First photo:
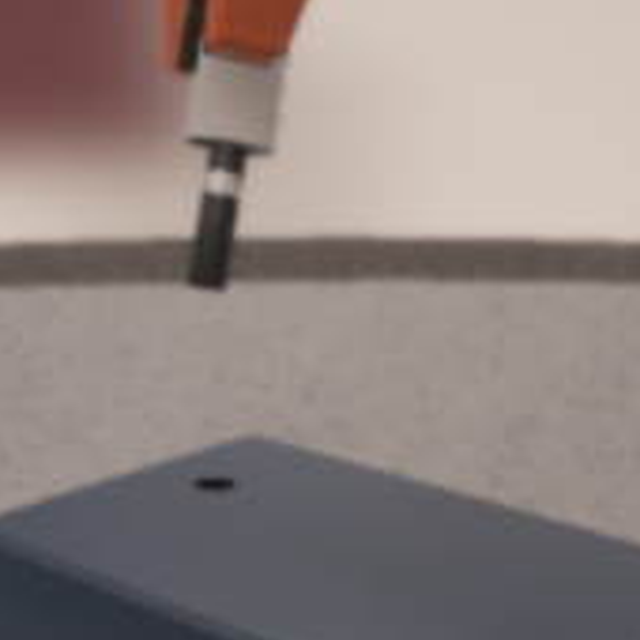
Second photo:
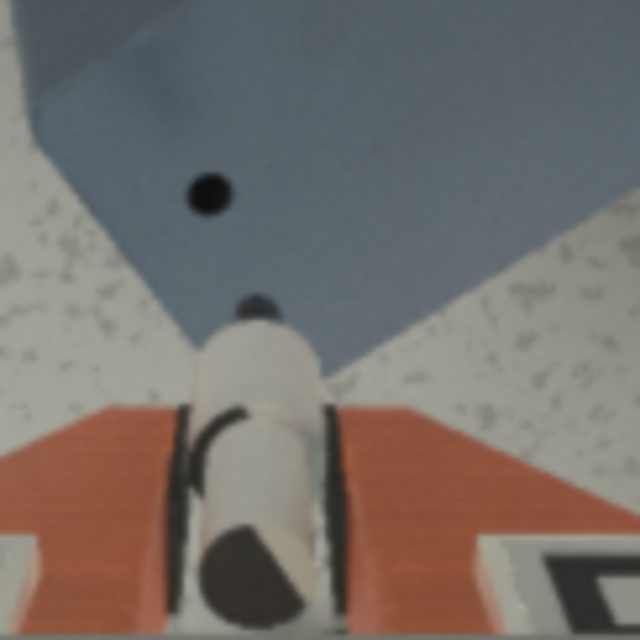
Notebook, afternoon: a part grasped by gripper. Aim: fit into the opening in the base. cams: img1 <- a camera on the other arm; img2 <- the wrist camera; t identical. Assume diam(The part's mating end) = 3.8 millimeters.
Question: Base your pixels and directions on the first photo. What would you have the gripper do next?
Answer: Tilt the part's back end 9.2° left and 14.4° to the near side, pivoting on its tip. Move the part 0.9 mm right and 0.5 mm to the far side. Then push it straight in.
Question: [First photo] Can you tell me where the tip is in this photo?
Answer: (206,289)
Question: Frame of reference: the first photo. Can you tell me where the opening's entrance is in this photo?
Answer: (215,484)
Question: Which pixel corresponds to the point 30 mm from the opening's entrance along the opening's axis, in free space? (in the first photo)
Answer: (215,187)
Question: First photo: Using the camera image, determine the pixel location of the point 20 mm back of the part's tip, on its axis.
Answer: (238,89)
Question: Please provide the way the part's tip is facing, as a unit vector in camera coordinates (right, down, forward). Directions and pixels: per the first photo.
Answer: [-0.16, 0.98, 0.14]
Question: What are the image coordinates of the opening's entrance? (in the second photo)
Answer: (209,195)
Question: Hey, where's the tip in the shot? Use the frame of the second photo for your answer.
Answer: (257,317)
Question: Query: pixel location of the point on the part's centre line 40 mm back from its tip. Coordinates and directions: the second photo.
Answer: (257,557)
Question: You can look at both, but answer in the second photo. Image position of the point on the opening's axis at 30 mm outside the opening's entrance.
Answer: (280,374)
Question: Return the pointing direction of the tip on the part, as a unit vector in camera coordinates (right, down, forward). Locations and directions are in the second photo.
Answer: [0.00, -0.30, 0.95]
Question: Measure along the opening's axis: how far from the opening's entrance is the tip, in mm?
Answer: 20.1 mm
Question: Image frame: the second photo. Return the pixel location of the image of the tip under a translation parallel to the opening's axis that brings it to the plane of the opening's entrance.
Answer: (212,204)
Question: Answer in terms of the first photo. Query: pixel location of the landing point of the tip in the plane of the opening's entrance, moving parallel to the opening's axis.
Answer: (206,485)
